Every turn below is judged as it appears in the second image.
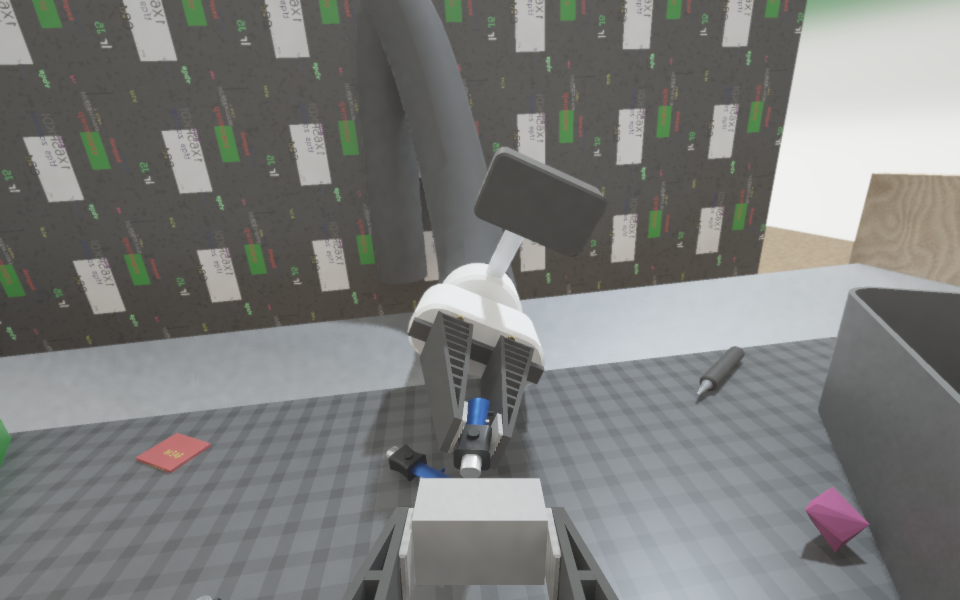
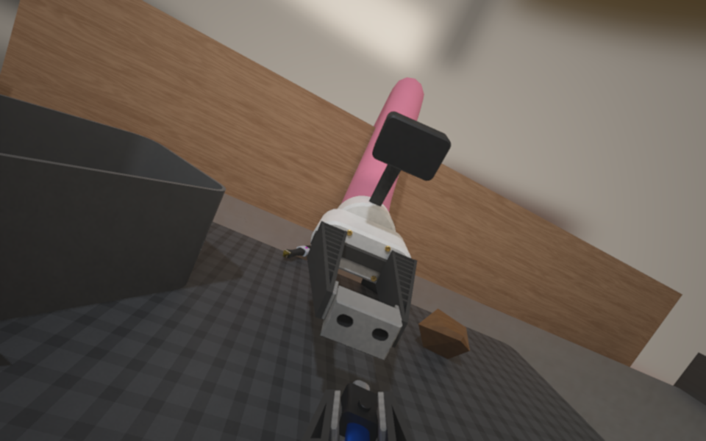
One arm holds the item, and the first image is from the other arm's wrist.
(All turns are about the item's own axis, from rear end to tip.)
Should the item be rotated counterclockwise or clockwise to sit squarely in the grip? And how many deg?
Counterclockwise, 23°
